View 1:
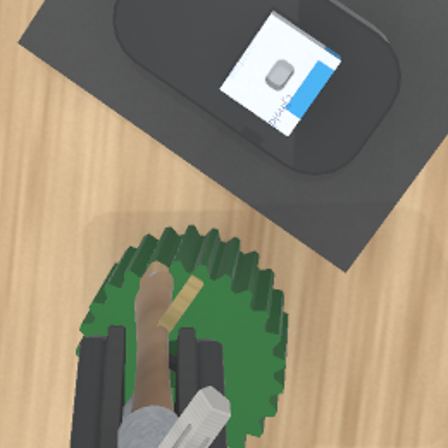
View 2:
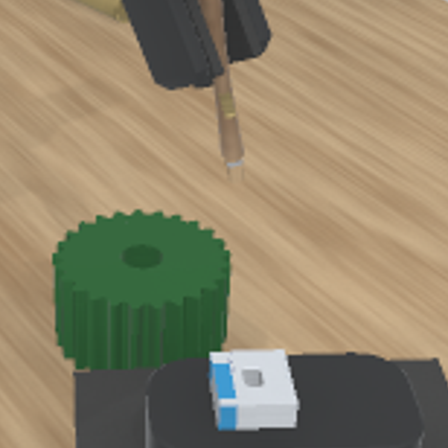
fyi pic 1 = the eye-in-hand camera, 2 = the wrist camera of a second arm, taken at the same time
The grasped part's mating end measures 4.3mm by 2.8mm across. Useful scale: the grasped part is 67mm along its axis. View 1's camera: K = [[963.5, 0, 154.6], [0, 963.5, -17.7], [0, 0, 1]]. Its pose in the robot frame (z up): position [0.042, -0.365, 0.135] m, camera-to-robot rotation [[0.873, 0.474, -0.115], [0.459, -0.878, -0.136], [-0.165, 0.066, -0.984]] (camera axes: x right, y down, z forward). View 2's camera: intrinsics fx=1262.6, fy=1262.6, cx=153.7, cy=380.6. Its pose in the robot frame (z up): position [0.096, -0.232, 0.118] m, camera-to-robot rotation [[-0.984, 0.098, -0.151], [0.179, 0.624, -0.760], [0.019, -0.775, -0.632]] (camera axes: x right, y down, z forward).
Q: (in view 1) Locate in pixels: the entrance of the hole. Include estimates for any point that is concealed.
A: (279, 75)

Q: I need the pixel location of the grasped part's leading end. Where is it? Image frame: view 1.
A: (154, 275)

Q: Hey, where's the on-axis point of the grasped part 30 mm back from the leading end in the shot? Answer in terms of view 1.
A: (150, 410)

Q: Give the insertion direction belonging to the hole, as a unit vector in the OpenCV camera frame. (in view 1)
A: [0.17, -0.07, 0.98]

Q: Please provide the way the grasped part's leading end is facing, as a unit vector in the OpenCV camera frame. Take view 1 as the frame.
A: [0.01, -0.18, 0.98]

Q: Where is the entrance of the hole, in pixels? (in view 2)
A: (253, 377)

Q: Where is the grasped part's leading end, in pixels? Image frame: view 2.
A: (236, 176)

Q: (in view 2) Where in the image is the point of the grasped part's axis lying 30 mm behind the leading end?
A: (211, 14)

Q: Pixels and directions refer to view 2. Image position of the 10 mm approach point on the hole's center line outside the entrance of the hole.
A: (257, 329)

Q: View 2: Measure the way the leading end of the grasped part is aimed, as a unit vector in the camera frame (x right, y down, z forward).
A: [0.17, 0.76, 0.63]

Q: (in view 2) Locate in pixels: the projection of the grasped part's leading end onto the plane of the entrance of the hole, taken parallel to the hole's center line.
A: (229, 276)

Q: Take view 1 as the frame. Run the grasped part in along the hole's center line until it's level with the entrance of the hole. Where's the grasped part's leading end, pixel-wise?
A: (176, 227)

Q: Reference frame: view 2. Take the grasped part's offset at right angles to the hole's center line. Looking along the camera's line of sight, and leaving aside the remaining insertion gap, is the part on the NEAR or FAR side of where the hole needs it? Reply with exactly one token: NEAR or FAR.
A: FAR

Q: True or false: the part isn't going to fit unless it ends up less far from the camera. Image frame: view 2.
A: True

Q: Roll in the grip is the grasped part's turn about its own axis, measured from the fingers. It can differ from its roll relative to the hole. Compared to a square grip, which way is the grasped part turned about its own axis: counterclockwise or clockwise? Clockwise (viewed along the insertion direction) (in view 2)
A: clockwise

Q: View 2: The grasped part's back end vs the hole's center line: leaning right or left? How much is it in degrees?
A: left, 11°

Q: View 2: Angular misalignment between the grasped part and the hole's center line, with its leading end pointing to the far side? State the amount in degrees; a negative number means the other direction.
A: 1

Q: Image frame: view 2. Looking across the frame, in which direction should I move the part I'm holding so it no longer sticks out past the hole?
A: To the right.
